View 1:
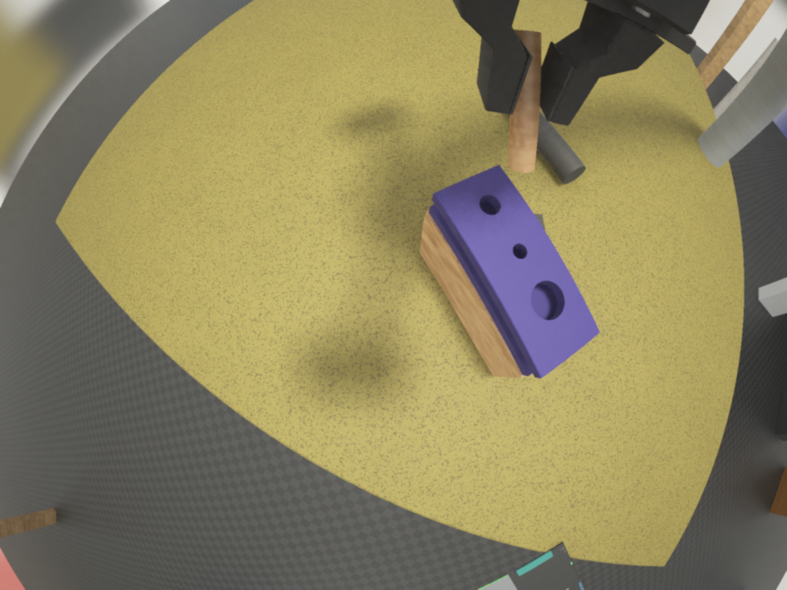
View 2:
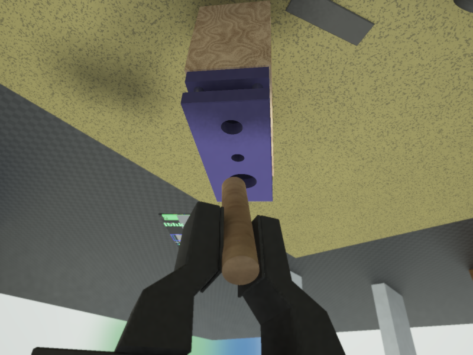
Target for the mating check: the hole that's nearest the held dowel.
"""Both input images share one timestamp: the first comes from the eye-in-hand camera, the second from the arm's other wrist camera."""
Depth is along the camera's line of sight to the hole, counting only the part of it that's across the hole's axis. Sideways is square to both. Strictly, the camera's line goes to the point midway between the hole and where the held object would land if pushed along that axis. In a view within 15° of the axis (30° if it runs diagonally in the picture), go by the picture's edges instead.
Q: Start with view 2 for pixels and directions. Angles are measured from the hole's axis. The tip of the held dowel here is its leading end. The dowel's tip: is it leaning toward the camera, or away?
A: away

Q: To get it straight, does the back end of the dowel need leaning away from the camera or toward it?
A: Away from the camera

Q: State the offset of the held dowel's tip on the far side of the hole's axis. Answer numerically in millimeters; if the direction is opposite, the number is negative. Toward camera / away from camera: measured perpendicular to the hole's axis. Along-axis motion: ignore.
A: 0.6

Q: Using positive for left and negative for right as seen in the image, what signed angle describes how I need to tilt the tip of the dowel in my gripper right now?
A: -3°

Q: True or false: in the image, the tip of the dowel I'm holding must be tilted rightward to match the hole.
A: True
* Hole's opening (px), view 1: x=490, y=204
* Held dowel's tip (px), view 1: x=520, y=167
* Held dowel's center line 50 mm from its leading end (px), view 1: x=525, y=32
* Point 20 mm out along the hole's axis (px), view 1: x=503, y=183
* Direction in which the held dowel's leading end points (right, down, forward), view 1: [0.13, 0.68, 0.72]
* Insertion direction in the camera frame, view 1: [0.00, 0.17, 0.98]
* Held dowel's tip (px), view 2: x=233, y=187
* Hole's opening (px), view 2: x=231, y=127
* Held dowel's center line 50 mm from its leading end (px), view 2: x=240, y=269
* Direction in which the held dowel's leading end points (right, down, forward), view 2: [-0.05, -0.42, 0.91]
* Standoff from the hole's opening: 32.6 mm
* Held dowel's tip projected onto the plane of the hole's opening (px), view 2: x=237, y=128
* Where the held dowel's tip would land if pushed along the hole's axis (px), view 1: x=495, y=204
